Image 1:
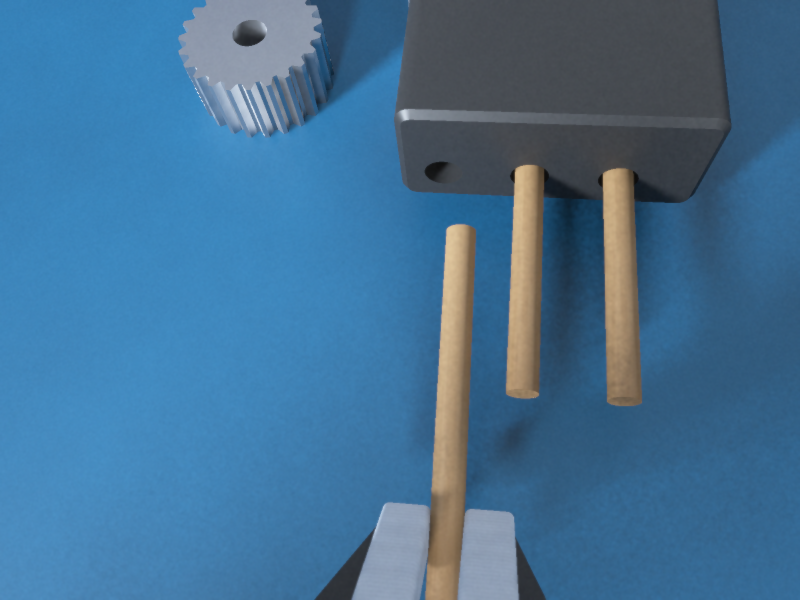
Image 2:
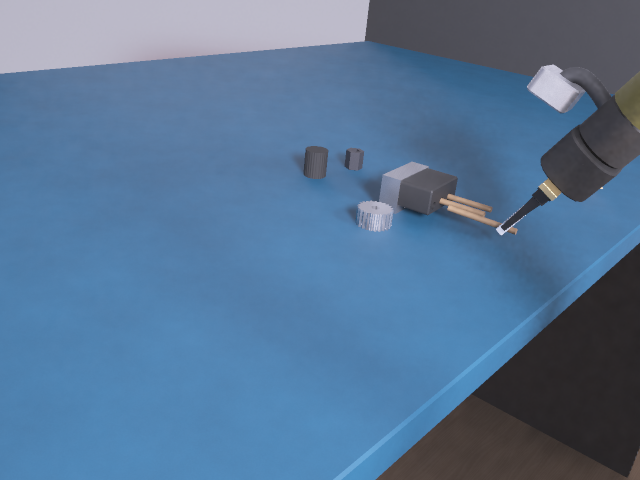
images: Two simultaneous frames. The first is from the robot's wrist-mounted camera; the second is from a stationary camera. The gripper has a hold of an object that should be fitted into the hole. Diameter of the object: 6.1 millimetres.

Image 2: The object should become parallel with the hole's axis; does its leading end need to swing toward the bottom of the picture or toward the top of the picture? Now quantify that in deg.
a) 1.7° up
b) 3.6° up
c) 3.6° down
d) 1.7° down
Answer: d
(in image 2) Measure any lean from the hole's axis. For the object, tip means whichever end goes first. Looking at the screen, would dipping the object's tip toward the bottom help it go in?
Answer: Yes
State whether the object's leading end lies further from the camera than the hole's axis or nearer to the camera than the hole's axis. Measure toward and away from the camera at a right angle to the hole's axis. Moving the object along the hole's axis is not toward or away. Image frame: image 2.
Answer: further
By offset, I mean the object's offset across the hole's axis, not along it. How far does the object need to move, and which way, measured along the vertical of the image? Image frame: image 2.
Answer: 2.6 mm toward the bottom
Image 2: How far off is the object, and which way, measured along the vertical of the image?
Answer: 2.6 mm toward the top
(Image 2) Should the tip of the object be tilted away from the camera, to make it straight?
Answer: Yes
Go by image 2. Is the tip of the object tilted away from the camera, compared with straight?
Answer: No
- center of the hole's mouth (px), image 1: (443, 172)
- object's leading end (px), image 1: (461, 231)
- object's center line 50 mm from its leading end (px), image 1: (449, 479)
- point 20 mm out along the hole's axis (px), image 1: (435, 254)
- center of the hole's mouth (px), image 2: (433, 205)
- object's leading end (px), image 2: (448, 207)
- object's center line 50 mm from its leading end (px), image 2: (494, 224)
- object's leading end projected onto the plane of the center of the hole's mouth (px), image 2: (435, 203)
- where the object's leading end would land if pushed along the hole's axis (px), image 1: (465, 171)
